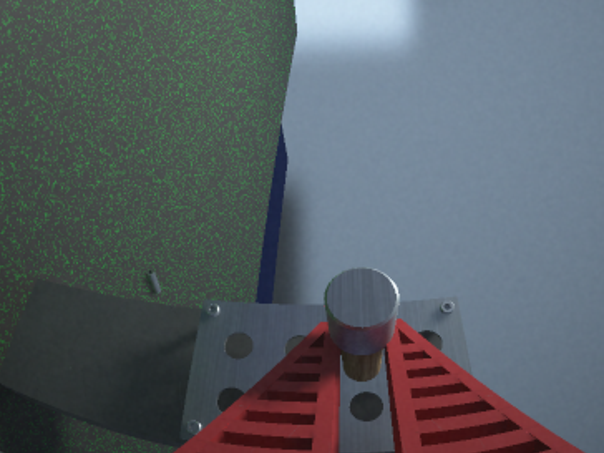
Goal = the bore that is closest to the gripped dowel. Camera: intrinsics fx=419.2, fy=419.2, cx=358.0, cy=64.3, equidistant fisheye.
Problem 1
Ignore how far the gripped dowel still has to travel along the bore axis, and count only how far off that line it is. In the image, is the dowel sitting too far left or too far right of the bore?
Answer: Left
